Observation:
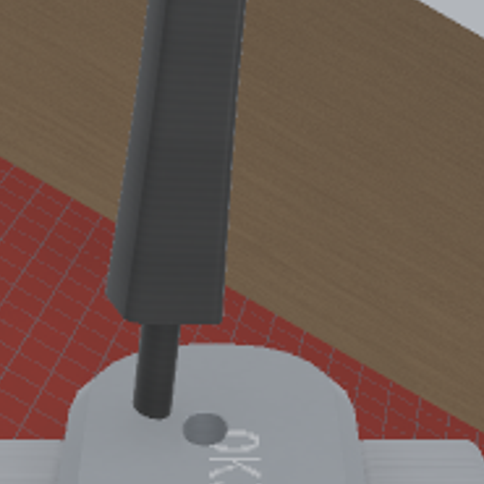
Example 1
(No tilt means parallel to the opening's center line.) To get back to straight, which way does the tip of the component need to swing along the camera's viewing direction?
Away from the camera
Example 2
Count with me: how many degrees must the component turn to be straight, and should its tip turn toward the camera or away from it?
8 degrees, away from the camera.
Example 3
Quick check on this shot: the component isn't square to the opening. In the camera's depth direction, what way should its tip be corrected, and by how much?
Away from the camera, 8°
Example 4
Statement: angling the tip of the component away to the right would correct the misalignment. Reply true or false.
true
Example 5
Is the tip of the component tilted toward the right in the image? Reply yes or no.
no
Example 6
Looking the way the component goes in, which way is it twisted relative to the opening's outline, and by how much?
Counterclockwise, 17°
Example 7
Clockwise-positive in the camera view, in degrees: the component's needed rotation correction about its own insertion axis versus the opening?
17°
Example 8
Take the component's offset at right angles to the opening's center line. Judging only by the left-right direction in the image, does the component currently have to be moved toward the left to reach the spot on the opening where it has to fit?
No
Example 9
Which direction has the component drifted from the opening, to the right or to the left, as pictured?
It has drifted to the left.
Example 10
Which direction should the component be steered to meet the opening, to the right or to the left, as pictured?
It should be steered to the right.
